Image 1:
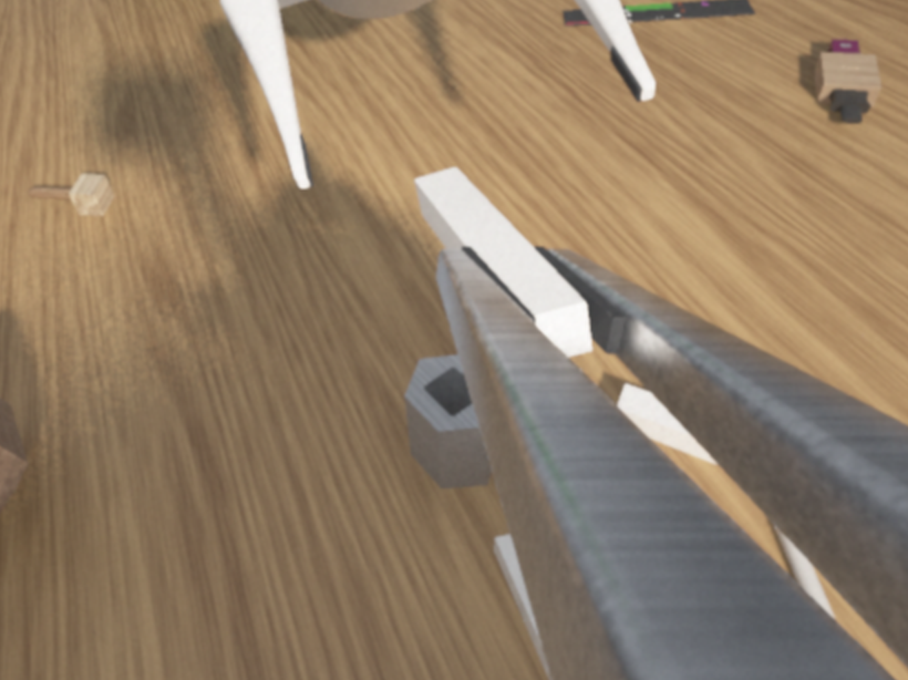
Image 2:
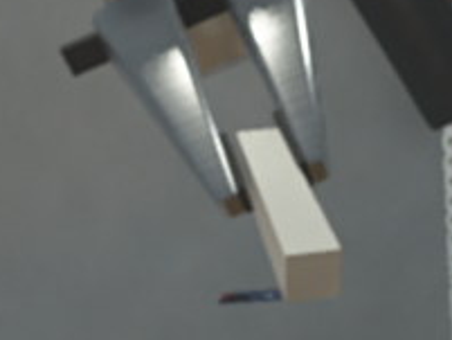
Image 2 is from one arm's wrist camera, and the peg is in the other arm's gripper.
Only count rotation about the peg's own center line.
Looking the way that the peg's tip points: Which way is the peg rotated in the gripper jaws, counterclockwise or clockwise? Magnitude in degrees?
18.2 degrees counterclockwise
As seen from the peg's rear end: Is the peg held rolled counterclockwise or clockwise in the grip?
counterclockwise
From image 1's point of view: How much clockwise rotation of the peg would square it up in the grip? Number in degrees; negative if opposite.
18.2
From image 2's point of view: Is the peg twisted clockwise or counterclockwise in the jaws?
clockwise
